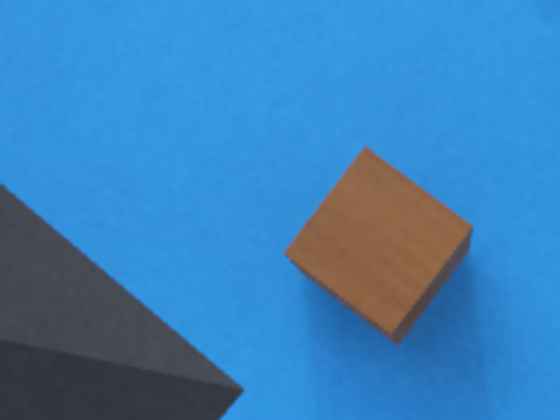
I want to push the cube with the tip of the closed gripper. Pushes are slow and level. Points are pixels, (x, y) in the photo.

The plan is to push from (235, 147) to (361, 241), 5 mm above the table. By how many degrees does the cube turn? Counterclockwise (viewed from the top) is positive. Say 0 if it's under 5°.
0
